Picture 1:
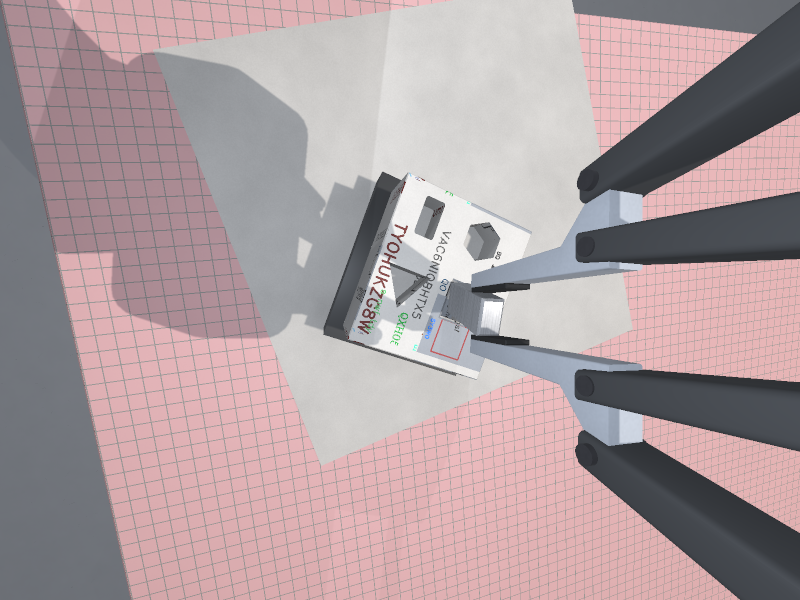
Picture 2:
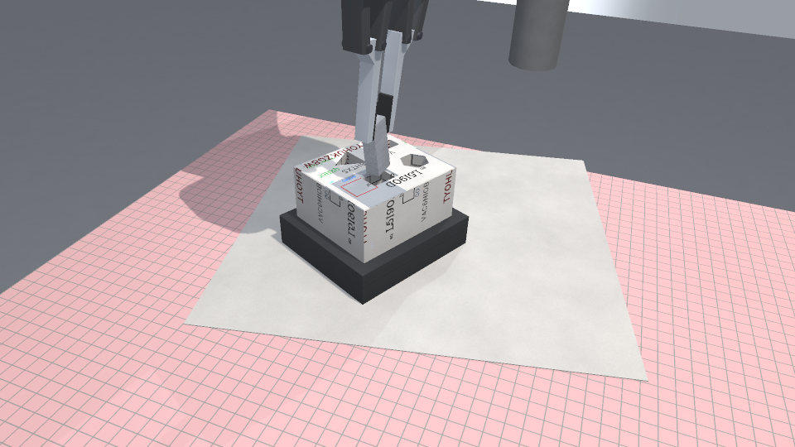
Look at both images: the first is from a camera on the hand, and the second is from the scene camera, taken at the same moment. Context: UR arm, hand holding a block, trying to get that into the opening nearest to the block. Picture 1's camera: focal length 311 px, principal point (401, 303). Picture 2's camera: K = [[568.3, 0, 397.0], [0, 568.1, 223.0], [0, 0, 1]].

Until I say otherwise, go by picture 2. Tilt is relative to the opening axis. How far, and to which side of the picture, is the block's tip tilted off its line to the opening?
6° to the right

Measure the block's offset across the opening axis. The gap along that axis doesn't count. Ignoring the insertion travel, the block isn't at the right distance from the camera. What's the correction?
Bring it closer to the camera.

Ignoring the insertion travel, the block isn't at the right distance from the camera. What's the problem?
It's too far from the camera.

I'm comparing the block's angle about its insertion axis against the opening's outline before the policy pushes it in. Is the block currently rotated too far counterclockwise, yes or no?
Yes.

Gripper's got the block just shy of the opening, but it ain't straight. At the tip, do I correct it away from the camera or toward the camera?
Toward

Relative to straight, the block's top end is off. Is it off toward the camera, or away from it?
toward
